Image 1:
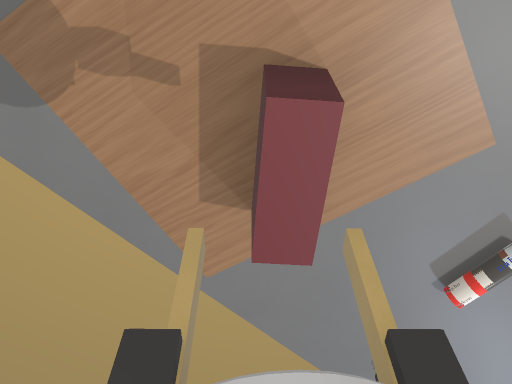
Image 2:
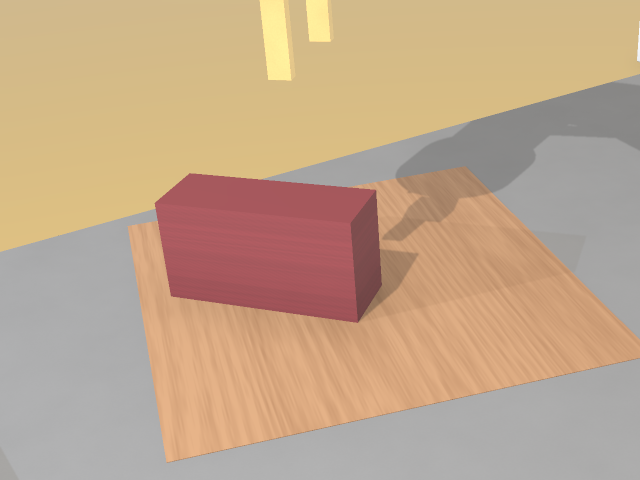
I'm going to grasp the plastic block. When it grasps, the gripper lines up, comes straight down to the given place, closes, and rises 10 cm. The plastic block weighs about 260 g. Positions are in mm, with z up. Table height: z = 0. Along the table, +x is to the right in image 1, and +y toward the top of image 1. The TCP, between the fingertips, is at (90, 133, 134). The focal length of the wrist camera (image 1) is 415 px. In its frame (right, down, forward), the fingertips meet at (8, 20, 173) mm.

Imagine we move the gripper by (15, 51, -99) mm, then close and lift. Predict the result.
The fingers miss it, and close on air.

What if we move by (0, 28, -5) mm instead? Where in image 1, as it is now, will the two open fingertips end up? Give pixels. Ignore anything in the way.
(201, 175) and (349, 176)

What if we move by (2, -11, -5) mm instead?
(211, 251) and (343, 251)

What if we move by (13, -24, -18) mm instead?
(238, 254) and (358, 254)

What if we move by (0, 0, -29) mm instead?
(210, 200) and (332, 201)

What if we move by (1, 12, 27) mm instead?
(196, 260) and (364, 261)

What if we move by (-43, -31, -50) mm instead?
(139, 225) and (244, 225)

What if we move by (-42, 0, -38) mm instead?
(126, 190) and (244, 191)

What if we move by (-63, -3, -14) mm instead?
(67, 225) and (198, 225)
